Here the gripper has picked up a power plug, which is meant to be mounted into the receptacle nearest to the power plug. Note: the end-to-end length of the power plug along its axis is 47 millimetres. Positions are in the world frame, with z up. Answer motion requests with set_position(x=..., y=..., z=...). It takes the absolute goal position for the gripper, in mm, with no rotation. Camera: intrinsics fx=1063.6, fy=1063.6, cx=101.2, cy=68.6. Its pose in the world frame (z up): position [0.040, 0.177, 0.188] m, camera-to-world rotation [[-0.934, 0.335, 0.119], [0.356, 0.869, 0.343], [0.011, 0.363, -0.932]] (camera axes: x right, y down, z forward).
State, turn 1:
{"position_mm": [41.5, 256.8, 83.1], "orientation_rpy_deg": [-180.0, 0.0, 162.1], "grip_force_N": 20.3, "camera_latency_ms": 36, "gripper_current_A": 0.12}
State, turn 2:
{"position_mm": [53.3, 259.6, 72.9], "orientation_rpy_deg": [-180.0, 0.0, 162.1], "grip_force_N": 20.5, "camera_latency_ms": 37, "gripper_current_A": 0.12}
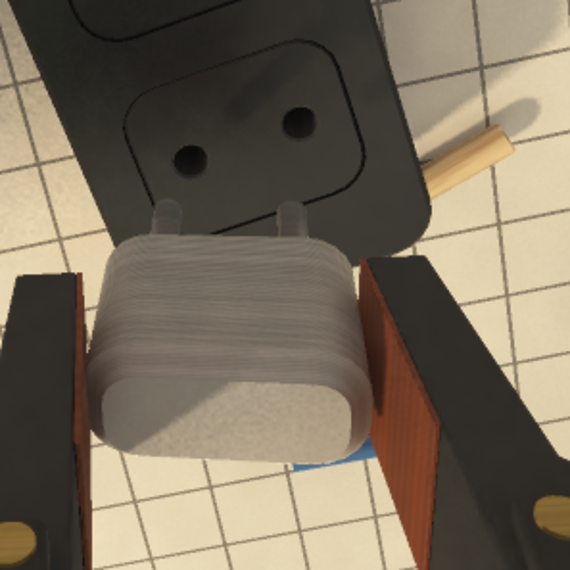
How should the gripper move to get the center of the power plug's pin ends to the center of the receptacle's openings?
set_position(x=47.7, y=256.0, z=60.0)
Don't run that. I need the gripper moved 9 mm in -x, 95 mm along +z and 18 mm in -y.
set_position(x=44.3, y=241.6, z=167.9)
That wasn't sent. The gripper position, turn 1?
[41.5, 256.8, 83.1]
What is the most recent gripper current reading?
0.12 A
